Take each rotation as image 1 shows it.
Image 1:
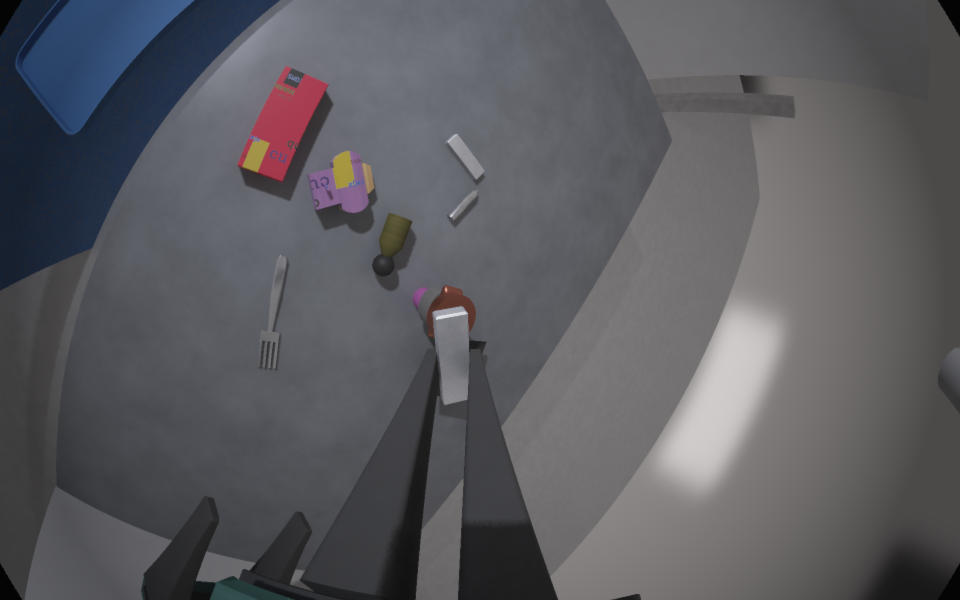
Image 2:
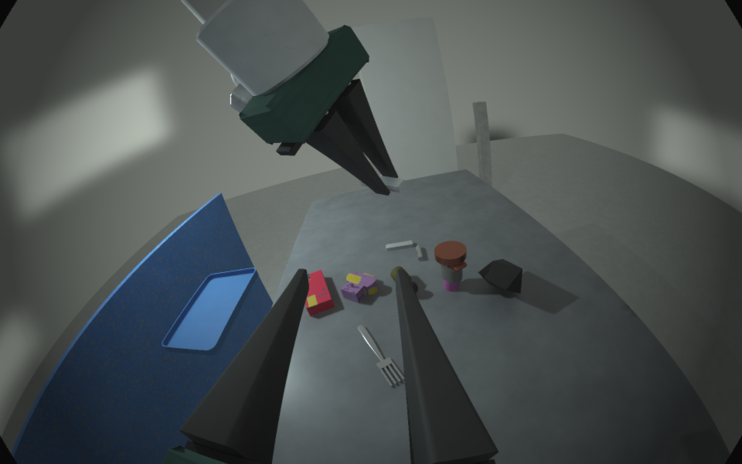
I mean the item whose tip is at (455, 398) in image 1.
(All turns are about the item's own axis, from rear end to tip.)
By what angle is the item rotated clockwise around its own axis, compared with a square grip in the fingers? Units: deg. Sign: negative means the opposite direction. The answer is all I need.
-20
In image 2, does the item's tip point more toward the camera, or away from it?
toward
